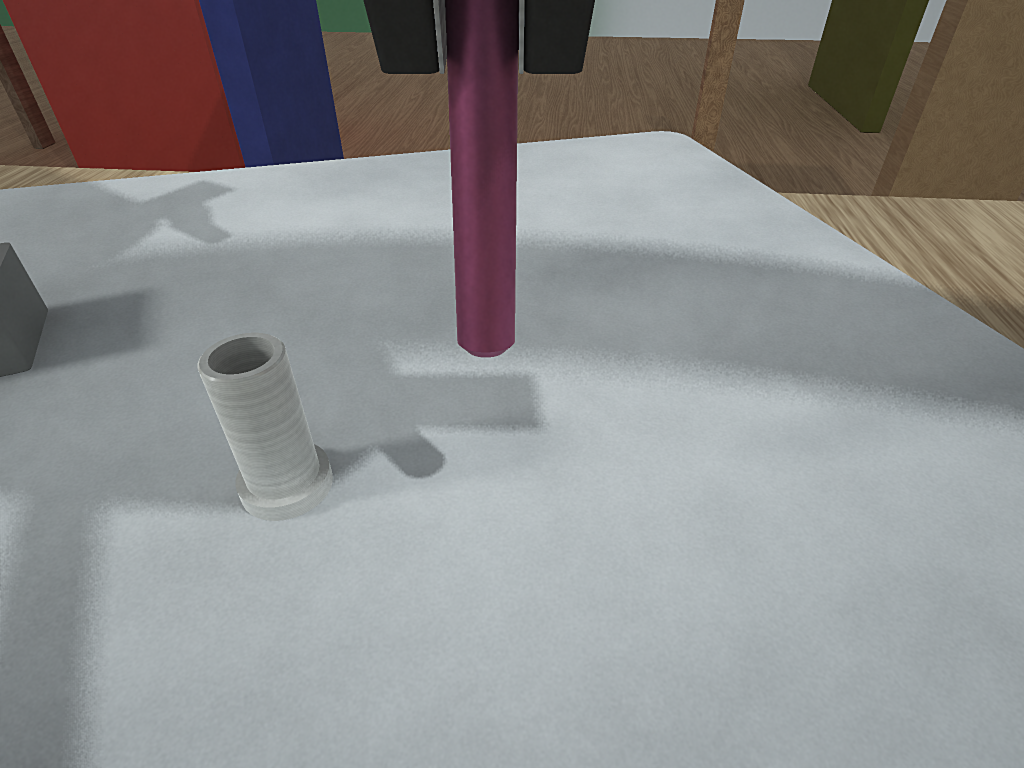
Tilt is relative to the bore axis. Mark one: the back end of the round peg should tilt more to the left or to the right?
left

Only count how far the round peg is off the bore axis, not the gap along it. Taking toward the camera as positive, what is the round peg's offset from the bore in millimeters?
15.4 mm

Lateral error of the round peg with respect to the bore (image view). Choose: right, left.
Right

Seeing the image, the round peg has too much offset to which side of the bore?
The right

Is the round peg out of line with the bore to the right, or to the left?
right

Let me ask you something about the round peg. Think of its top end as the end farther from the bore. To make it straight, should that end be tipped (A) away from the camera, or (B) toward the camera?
B

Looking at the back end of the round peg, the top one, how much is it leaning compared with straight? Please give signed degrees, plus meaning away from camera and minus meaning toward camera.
+11°

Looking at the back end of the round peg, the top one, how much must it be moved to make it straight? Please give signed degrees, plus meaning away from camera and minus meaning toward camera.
-11°
